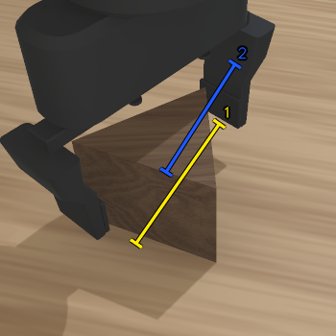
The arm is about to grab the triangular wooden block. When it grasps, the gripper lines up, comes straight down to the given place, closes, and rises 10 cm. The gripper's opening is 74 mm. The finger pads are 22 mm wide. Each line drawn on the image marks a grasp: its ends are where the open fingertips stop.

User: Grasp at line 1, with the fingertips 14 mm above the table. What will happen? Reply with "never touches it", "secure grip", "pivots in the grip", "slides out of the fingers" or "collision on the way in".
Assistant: secure grip
